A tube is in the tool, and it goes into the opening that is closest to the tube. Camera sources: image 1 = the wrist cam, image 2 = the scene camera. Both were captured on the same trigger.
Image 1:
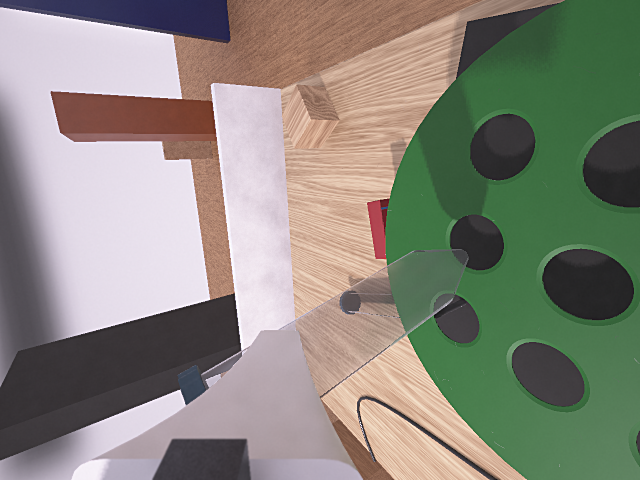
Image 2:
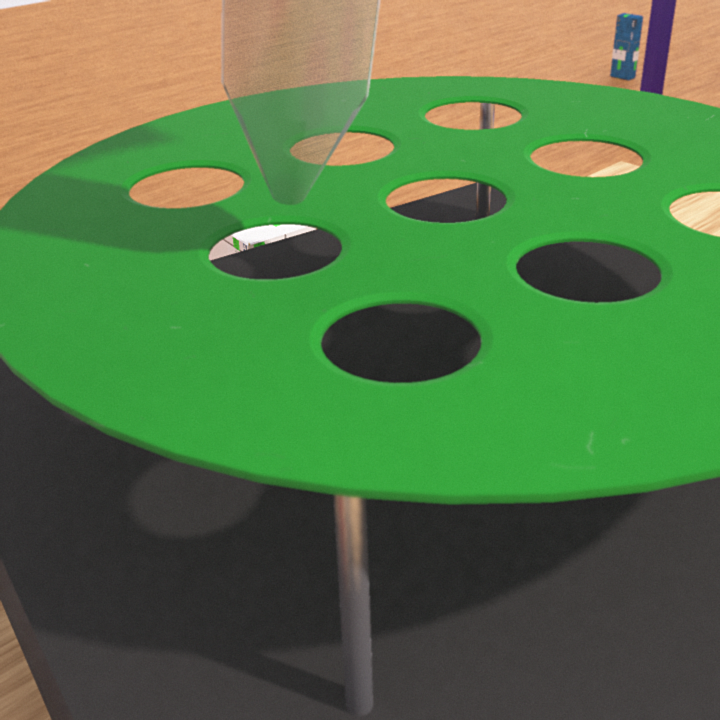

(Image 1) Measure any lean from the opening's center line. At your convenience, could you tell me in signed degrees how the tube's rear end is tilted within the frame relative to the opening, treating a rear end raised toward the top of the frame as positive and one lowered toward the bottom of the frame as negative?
-11°
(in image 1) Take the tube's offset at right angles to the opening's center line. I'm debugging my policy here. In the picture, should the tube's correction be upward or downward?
Upward
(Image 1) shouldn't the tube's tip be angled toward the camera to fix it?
no
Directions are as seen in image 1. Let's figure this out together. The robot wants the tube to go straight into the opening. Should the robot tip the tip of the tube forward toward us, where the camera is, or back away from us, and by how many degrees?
Back away from us, 8 degrees.
